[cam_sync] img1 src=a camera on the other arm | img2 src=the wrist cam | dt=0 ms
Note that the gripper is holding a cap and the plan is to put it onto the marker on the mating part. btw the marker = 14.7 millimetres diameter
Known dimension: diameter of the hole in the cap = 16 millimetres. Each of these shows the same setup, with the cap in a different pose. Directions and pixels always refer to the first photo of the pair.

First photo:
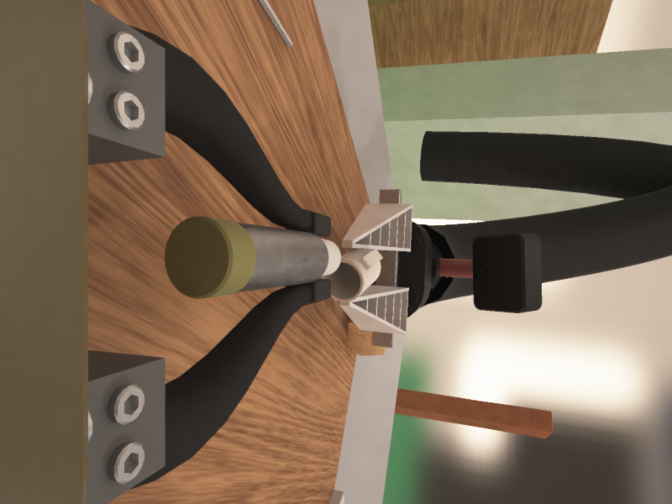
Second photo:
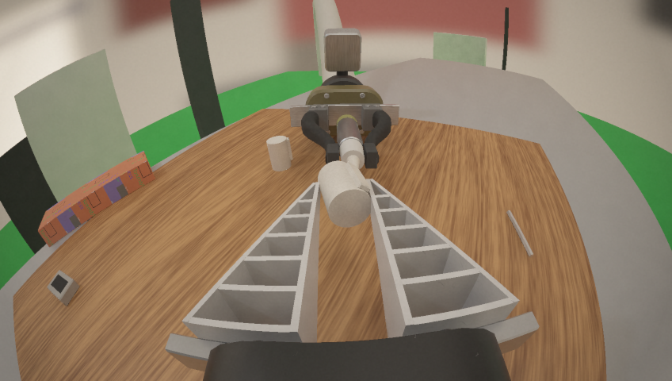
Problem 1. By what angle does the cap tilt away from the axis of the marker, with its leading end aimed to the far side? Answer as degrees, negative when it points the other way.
2
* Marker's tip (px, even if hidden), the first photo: (334, 257)
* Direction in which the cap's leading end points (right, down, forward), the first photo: [-0.34, 0.20, -0.92]

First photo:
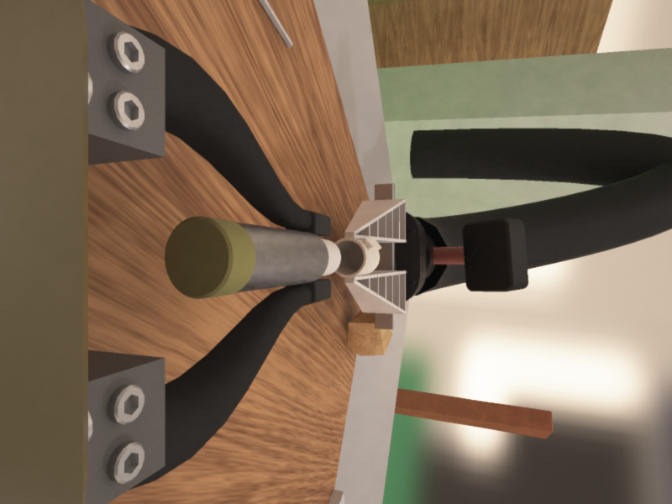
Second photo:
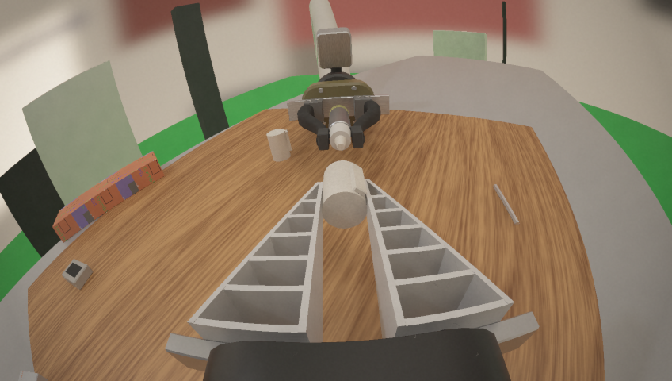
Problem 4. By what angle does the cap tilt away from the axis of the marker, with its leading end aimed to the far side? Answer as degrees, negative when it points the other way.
-1
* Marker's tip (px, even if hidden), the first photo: (334, 257)
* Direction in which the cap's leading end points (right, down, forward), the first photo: [-0.31, 0.01, -0.95]

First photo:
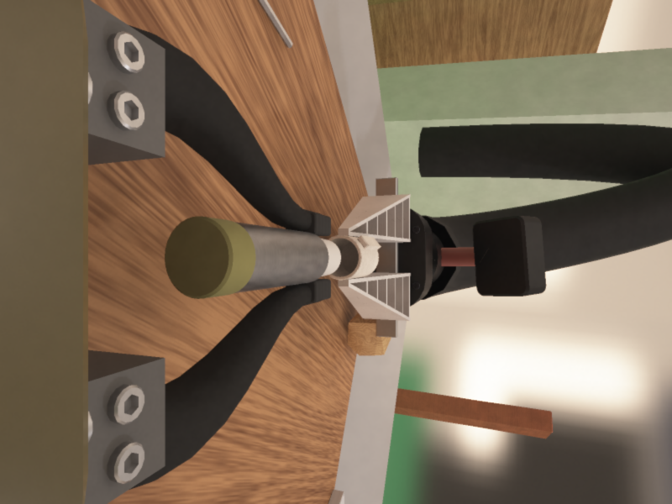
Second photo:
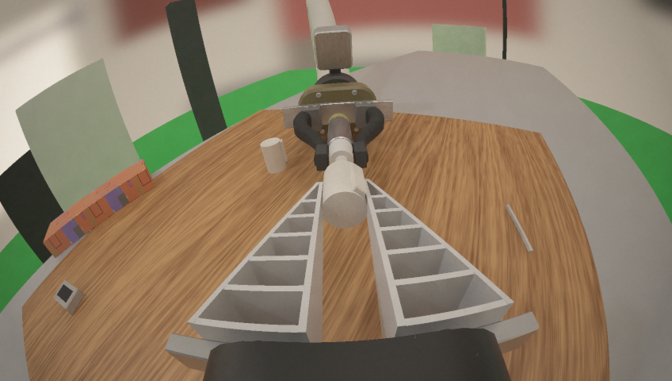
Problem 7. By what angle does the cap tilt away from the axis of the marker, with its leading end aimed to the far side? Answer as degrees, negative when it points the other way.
0
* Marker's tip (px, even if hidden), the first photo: (334, 257)
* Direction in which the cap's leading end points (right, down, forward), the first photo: [-0.34, 0.00, -0.94]

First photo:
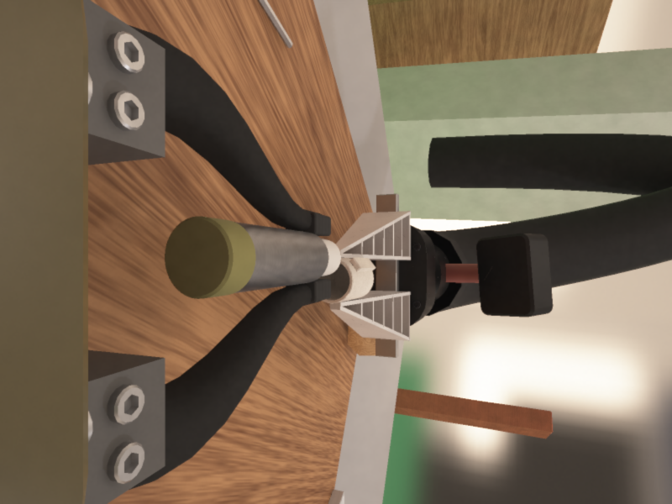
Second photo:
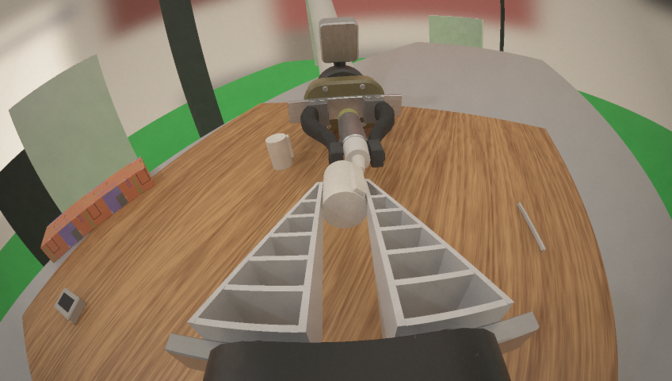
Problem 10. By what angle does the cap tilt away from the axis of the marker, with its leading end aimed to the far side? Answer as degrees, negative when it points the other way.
2
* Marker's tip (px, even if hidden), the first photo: (334, 257)
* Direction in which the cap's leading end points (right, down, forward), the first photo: [-0.37, -0.02, -0.93]

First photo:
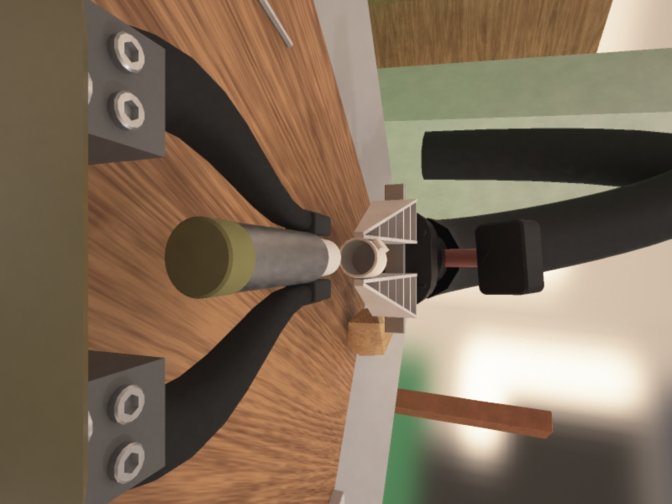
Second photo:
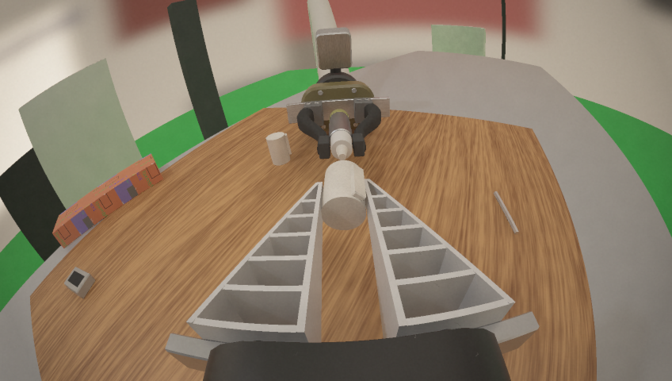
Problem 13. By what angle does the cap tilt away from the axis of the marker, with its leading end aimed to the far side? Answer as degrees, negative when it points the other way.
-5
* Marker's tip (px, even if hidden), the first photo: (334, 257)
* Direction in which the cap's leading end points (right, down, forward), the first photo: [-0.26, -0.04, -0.96]

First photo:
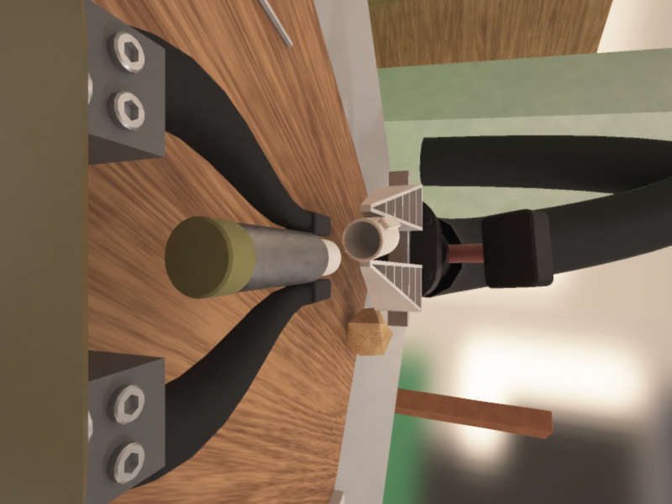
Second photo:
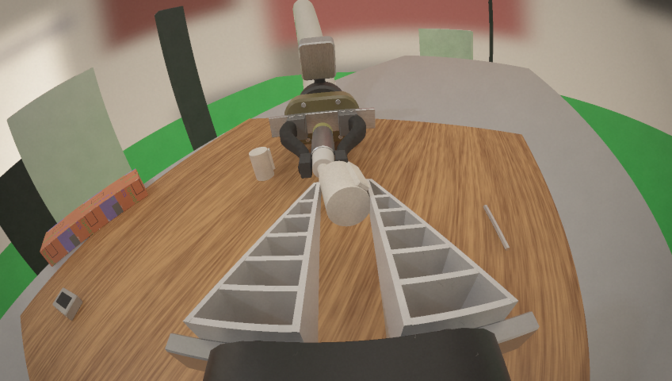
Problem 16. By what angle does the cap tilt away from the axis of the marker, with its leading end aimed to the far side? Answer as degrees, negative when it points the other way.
2
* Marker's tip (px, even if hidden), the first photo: (334, 257)
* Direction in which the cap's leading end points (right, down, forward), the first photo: [-0.37, 0.11, -0.92]
